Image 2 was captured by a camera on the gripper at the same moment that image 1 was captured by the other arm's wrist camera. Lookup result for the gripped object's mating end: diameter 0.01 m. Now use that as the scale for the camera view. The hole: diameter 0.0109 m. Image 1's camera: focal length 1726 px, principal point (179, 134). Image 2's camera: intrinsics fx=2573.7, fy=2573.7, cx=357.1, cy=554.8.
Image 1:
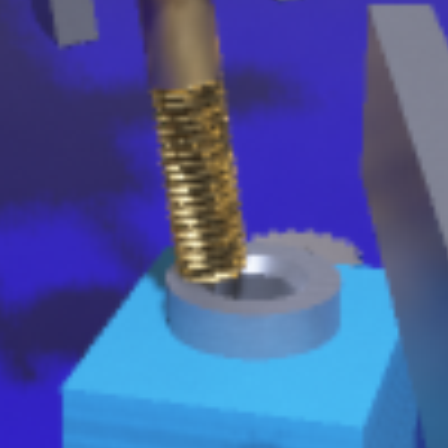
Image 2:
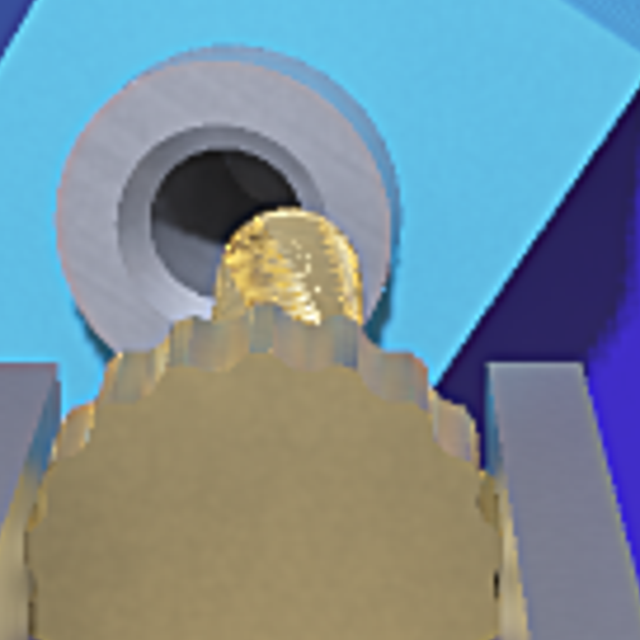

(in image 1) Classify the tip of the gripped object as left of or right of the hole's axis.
left
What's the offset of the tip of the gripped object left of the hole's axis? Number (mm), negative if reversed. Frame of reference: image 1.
+5.5
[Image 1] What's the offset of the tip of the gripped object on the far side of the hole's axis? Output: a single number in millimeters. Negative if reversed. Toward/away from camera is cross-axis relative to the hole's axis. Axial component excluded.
+1.2
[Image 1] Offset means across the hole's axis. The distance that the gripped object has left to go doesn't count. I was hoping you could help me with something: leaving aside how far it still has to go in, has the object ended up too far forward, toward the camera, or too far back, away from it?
back
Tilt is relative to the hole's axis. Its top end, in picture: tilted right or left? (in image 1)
left
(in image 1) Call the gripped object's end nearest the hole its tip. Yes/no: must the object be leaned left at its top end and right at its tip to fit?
no
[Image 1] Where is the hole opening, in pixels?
(253, 277)
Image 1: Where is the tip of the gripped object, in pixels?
(212, 268)
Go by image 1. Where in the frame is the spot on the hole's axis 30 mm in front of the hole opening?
(254, 63)
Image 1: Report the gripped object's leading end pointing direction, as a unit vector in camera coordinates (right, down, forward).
[0.13, 0.93, 0.33]
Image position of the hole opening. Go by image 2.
(222, 231)
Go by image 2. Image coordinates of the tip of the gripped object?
(290, 277)
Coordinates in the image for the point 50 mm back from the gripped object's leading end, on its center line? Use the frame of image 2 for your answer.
(266, 554)
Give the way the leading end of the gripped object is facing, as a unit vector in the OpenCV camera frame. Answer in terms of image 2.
[0.00, -0.38, 0.92]
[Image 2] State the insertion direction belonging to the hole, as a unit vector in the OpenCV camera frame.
[0.12, -0.34, 0.93]
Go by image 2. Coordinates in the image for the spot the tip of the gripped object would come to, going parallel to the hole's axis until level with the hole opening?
(292, 274)
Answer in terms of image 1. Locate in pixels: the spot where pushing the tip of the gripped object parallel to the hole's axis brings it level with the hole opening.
(212, 273)
